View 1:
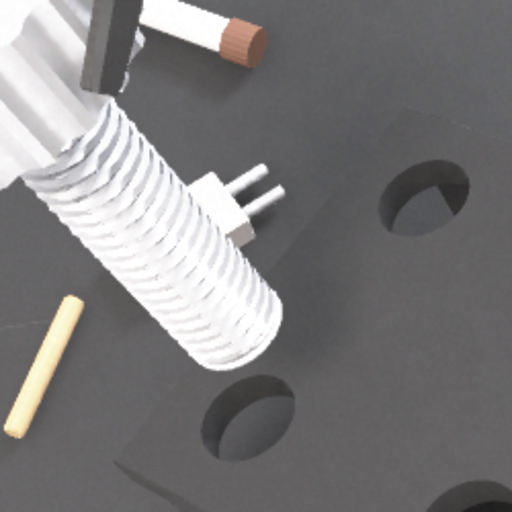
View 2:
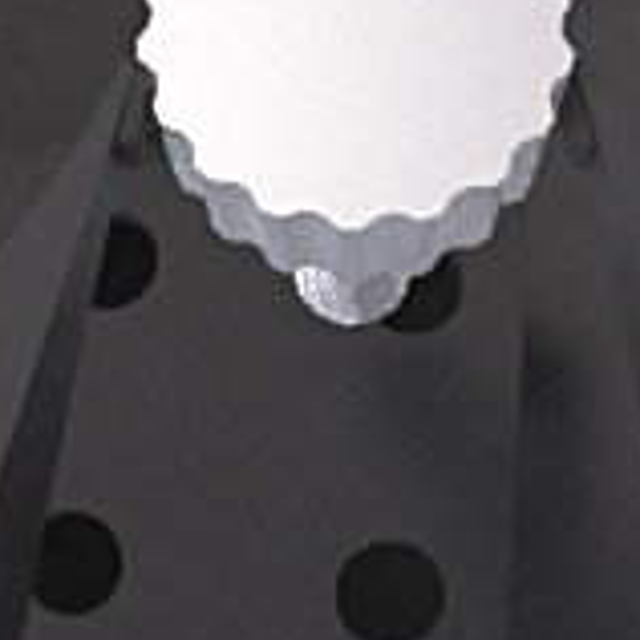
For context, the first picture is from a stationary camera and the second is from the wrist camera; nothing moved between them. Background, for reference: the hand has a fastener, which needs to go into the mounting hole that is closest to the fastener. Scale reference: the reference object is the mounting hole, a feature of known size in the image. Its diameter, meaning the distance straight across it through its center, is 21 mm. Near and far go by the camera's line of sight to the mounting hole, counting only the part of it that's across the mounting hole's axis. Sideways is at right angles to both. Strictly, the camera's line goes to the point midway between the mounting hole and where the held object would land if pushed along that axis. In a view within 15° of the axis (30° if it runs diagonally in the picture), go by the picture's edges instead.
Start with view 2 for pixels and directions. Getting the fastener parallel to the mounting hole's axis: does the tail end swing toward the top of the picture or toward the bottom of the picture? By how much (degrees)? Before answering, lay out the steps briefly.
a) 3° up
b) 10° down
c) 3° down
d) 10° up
Tip at x=353, y=271
50 mm back along its center line: x=354, y=163
If it were straight, that would be at x=350, y=179
The difference has a component of 16.5 px toward the top of the picture
At about 6.85 px/mm, that's 16.5 / 6.85 = 2.4 mm
Its tail end leans asin(2.4 / 50) = 3° that way, so its tip points toward the bottom of the picture
Answer: c

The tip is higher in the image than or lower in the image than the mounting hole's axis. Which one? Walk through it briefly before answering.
Tip at x=353, y=271, mounting hole at x=412, y=282
Gap along the axis ≈ 28.7 mm
Pushed straight in, it lands at x=354, y=309
Its miss has a component of 25.5 px toward the bottom of the picture
Scale that way ≈ 4.95 px/mm
Offset = 25.5 / 4.95 = 5.2 mm
Answer: lower

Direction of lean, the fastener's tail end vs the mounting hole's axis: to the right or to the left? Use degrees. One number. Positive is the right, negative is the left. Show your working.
Tip at x=353, y=271
50 mm back along its center line: x=354, y=163
If it were straight, that would be at x=350, y=179
The difference has a component of 4.5 px to the right
At about 7.27 px/mm, that's 4.5 / 7.27 = 0.6 mm
Its tail end leans asin(0.6 / 50) = 1° that way, so its tip points to the left
Answer: +1
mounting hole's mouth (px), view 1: x=247, y=417
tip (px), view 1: x=237, y=328
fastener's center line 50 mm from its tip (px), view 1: x=87, y=161
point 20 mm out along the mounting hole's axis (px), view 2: x=415, y=255
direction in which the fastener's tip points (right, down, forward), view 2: [0.01, 0.48, 0.88]
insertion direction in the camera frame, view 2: [0.03, 0.43, 0.90]
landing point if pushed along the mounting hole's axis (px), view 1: x=303, y=412

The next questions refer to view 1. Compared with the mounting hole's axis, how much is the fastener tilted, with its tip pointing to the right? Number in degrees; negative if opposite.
+3
